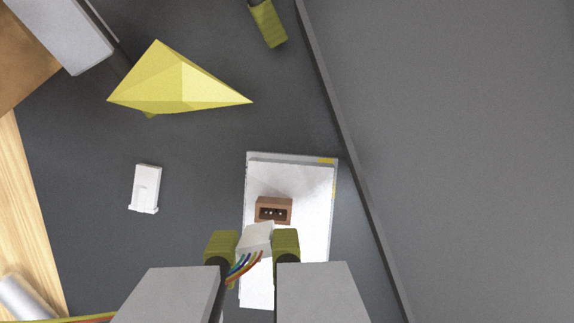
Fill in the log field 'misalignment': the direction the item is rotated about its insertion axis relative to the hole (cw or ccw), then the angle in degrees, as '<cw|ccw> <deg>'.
ccw 18

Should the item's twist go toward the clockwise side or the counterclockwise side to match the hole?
clockwise

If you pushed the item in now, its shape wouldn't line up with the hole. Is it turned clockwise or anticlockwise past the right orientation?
It's turned anticlockwise past it.

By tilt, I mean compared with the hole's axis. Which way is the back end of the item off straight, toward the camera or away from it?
Away from the camera, by 2°.

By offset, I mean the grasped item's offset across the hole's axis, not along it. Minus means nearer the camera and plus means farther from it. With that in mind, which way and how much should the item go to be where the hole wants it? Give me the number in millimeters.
-3 mm

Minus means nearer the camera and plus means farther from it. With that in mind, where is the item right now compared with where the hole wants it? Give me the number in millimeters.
+3 mm

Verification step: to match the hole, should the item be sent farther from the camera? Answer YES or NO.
NO

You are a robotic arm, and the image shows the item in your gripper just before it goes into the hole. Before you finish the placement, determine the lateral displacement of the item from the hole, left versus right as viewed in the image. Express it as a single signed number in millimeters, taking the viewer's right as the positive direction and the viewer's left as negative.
-3 mm

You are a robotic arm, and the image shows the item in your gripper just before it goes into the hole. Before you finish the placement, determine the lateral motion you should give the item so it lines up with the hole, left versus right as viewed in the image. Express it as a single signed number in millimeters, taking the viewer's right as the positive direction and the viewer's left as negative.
+3 mm

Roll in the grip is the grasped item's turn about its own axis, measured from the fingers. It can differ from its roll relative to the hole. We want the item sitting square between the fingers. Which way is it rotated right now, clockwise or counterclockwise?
Right now it's rotated counterclockwise, by 12°.

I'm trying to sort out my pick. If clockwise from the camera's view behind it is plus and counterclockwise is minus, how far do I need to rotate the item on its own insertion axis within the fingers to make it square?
12°

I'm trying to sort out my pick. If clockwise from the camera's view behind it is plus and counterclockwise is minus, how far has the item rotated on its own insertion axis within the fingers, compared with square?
-12°
